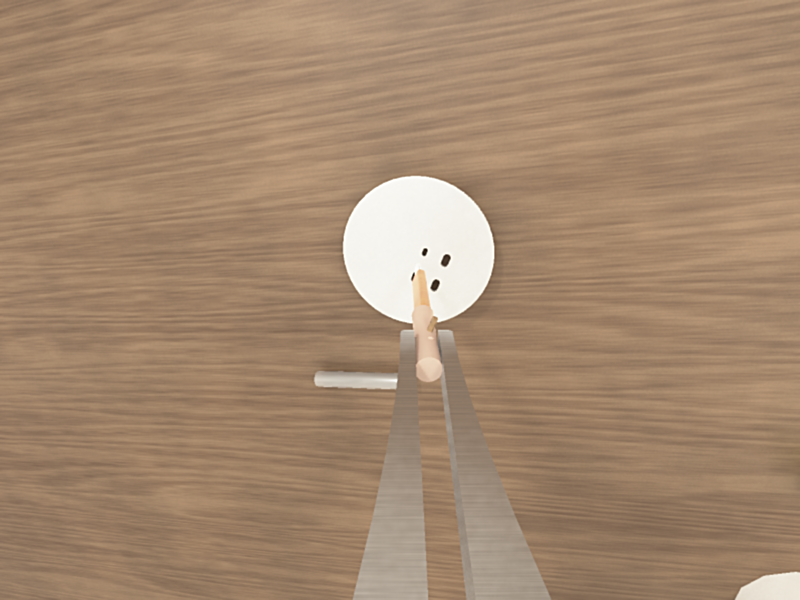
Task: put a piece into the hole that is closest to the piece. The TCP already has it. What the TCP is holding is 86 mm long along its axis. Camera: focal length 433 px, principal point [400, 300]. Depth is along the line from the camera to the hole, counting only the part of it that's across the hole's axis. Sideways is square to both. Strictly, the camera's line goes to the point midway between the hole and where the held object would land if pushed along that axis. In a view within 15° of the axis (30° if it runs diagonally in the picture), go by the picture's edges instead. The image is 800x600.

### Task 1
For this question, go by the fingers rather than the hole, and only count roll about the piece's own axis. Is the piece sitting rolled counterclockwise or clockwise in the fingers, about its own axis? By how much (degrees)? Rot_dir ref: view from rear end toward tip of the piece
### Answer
Can't tell exactly from this view: probably between 24 degrees clockwise and 7 degrees counterclockwise. I'd look again from closer, or from another side.
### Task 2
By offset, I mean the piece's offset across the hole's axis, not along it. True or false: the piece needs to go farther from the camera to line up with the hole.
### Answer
False
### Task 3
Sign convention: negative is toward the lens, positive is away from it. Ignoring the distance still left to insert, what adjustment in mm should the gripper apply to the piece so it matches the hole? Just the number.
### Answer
-2.9
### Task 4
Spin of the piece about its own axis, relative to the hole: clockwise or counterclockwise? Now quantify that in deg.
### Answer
Can't tell exactly from this view: somewhere between 25 degrees clockwise and 6 degrees counterclockwise. I'd look again from closer, or from another side.
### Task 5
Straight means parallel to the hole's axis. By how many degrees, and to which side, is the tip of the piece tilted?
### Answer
11° to the left
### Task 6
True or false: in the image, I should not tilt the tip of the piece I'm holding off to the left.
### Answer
True
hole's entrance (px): [424, 252]
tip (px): [417, 267]
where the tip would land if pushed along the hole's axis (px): [422, 257]
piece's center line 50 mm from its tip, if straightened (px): [395, 310]
